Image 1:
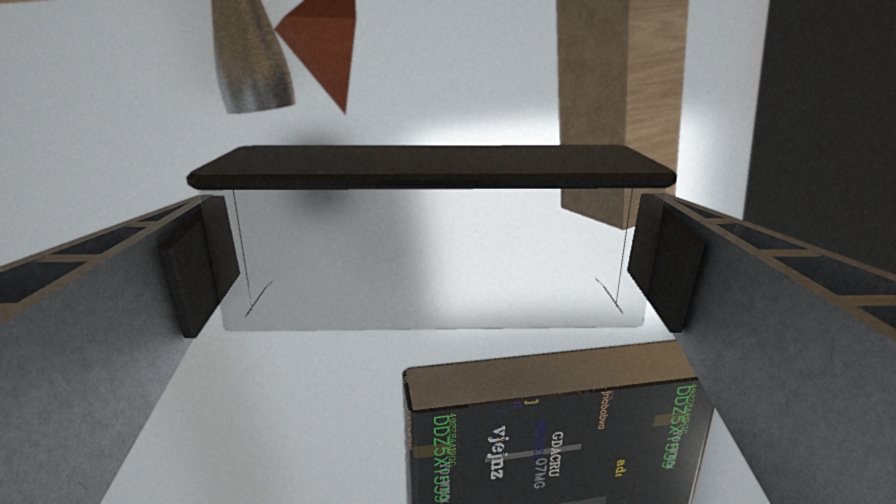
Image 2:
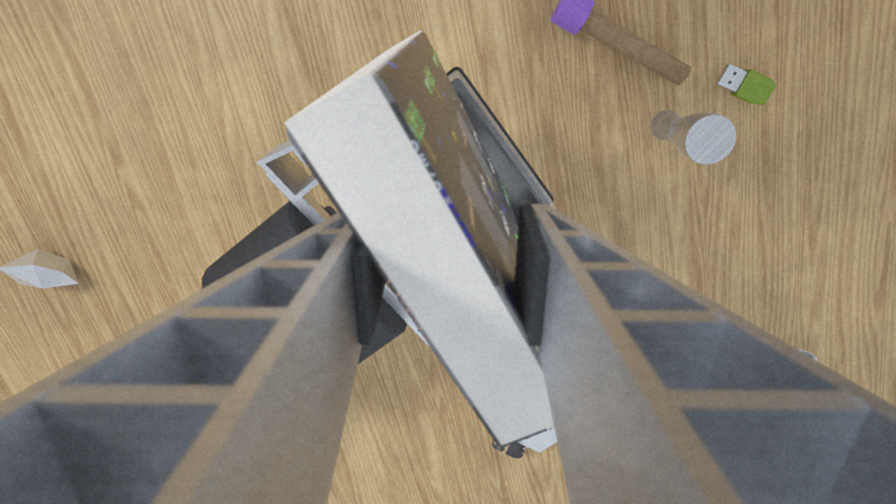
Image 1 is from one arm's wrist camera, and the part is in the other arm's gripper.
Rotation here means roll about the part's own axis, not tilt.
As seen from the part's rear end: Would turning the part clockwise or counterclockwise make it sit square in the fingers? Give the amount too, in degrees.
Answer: Clockwise, 29°
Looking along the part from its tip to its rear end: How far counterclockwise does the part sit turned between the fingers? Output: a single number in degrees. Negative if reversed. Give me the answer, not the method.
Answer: -29
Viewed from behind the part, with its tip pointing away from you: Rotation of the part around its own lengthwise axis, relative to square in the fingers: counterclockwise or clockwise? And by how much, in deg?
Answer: Counterclockwise, 29°
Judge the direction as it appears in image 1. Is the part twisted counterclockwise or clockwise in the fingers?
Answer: Clockwise
